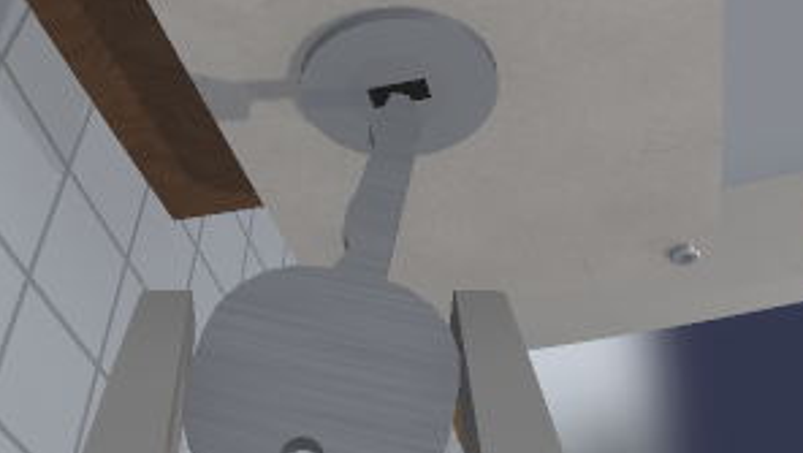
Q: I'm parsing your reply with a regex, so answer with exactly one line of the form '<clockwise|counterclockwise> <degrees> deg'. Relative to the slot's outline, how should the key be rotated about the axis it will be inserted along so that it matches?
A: counterclockwise 17 deg
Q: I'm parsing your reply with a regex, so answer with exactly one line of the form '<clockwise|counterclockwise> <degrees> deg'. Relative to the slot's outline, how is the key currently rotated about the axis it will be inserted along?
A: clockwise 17 deg
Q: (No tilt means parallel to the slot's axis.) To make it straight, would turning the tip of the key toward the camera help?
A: No
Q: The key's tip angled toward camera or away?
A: toward
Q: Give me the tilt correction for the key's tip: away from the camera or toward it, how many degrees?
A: Away from the camera, 2°
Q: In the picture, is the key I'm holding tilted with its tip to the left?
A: No
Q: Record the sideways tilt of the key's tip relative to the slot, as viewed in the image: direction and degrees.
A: Right, 12°
